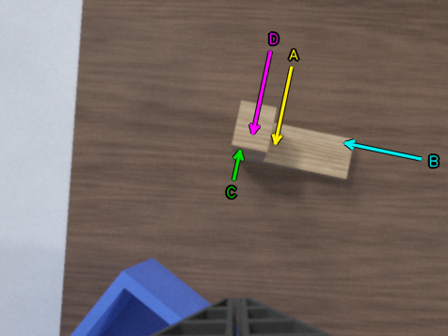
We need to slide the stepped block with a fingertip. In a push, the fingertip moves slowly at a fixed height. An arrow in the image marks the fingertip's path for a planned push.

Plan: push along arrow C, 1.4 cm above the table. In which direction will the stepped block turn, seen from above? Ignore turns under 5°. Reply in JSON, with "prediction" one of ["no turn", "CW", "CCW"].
{"prediction": "CW"}
